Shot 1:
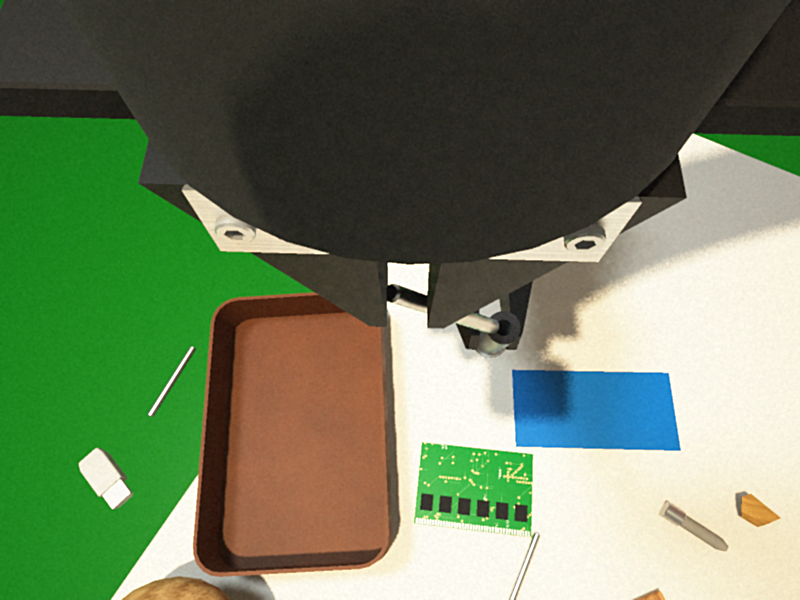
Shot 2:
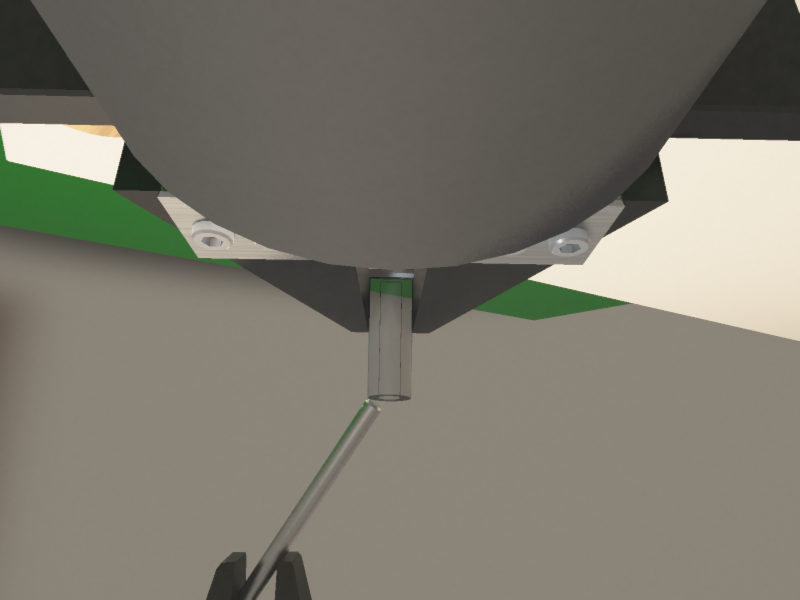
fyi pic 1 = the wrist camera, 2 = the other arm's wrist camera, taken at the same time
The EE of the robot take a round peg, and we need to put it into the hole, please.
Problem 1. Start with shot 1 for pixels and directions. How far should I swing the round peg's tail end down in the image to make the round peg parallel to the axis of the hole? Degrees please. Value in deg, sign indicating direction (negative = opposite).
1
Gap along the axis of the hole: 1.7 mm
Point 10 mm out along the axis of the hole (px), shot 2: (388, 434)
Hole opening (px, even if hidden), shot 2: (389, 397)
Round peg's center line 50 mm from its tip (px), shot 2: (273, 557)
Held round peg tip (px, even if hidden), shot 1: (493, 326)
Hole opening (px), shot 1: (503, 327)
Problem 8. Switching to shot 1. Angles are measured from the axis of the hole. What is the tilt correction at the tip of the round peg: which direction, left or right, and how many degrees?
Left, 33°
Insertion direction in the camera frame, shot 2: [0.02, -1.00, 0.02]
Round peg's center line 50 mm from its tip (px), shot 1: (419, 302)
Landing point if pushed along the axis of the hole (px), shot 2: (374, 397)
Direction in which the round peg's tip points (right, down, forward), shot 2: [0.55, -0.83, 0.03]
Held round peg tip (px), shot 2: (374, 403)
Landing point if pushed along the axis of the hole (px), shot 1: (492, 327)
